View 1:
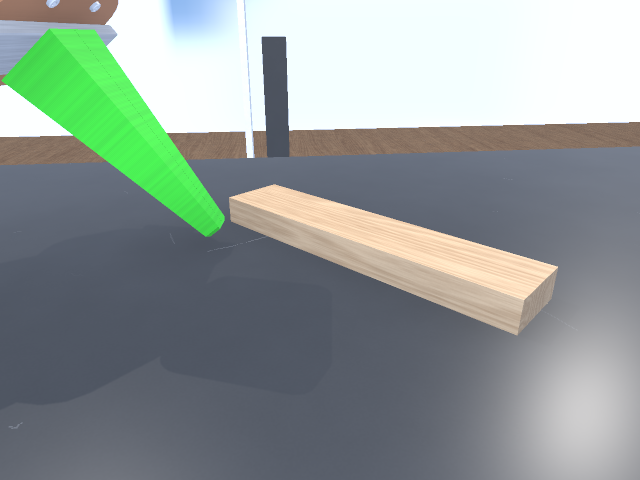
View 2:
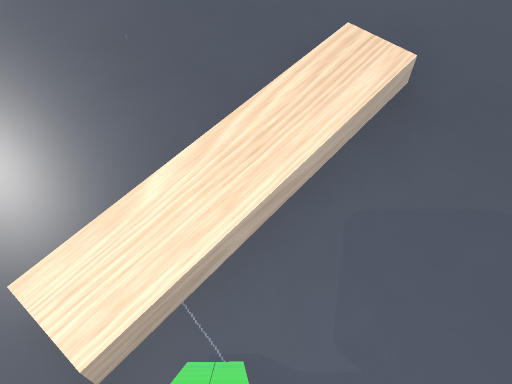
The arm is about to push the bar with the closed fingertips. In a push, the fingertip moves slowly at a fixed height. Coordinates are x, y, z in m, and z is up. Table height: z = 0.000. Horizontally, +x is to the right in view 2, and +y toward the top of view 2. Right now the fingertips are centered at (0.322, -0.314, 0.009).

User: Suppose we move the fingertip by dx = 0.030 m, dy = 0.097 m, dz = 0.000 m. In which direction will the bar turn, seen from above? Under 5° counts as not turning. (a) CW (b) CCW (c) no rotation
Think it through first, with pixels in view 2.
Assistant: The push goes from (216, 375) to (310, 101).
In view 2, it goes mostly up.
The center of mass is at (251, 162).
The push's line passes right of the center of mass.
Pushing up, right of the center of mass, turns it counterclockwise.
Answer: b
